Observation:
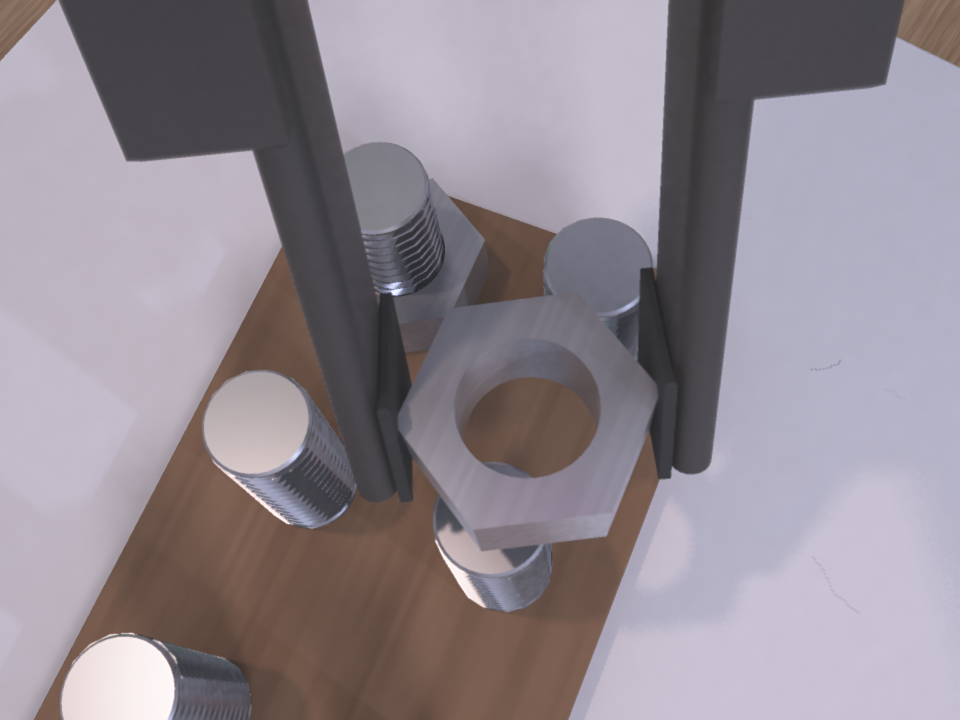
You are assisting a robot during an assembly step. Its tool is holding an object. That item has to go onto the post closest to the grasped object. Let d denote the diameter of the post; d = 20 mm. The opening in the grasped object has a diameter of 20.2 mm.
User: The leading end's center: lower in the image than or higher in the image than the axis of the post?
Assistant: Higher
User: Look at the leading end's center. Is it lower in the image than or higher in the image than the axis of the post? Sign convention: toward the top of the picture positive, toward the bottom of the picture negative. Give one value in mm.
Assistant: 8.7
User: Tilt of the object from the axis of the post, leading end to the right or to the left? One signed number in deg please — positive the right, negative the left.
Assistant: 0
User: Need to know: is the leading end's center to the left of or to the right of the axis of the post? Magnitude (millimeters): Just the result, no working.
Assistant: Right, 6.9 mm
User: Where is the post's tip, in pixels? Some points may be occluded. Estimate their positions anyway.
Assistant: (490, 518)
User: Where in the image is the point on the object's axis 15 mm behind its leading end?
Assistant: (527, 410)
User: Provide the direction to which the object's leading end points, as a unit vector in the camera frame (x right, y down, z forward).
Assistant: [0.07, 0.34, 0.94]
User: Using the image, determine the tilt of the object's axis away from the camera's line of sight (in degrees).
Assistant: 16°
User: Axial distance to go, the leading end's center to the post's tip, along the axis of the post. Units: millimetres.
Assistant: Can't tell exactly from nearly end-on: roughly 3 to 22 mm. A side view would settle it.
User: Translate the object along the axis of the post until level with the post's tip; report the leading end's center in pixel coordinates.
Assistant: (532, 465)
